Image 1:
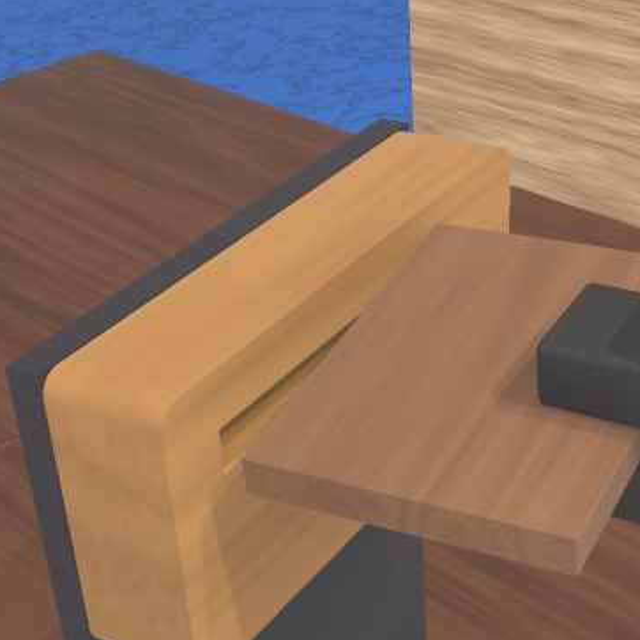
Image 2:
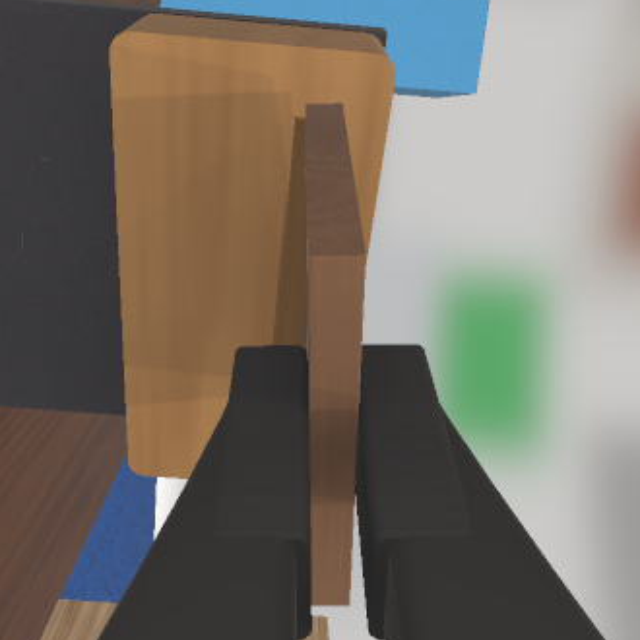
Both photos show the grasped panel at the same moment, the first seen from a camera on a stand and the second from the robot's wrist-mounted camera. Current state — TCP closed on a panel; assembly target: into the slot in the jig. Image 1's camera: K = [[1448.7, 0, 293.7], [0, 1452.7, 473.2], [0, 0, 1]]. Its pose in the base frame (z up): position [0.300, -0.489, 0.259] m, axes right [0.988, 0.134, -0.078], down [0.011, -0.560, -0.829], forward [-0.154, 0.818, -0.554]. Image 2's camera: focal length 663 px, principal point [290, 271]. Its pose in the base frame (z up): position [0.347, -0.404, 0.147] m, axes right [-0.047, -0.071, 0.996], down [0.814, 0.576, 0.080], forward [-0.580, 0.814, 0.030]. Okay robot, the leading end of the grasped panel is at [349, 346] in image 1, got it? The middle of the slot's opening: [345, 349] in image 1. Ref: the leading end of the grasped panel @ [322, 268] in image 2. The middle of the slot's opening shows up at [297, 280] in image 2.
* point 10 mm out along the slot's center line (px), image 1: [402, 363]
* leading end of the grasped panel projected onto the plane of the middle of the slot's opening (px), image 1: [323, 339]
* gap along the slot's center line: 4.4 mm

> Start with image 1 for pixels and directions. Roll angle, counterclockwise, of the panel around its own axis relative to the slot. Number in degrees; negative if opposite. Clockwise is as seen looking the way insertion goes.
6

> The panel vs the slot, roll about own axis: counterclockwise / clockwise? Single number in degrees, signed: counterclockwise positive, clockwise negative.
6

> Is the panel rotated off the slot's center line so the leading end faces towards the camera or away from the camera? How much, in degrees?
towards, 3 degrees

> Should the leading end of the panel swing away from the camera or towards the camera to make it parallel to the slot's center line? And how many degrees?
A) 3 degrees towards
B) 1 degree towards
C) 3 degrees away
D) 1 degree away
C

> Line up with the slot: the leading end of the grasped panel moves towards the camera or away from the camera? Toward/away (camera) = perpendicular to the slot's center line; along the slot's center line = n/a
away

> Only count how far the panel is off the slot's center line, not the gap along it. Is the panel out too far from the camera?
No
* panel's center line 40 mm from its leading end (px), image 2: [331, 431]

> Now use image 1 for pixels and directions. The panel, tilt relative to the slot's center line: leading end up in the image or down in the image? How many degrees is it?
down, 3 degrees

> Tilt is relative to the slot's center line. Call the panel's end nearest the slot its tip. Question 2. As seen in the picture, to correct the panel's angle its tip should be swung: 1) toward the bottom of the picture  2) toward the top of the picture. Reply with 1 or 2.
2
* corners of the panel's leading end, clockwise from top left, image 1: [436, 222], [438, 255], [246, 493], [239, 458]
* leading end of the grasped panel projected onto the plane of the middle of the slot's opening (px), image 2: [322, 257]
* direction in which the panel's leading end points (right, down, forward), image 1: [-0.87, -0.21, 0.45]
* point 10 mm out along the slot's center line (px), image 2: [296, 307]
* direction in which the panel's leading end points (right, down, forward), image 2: [0.01, -0.55, 0.84]
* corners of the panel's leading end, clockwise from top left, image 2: [305, 103], [342, 102], [336, 393], [308, 393]

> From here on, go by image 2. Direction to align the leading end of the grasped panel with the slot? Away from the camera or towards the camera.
away

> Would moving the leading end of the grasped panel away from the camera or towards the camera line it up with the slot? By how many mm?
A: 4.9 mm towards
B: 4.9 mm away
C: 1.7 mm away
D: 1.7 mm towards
B
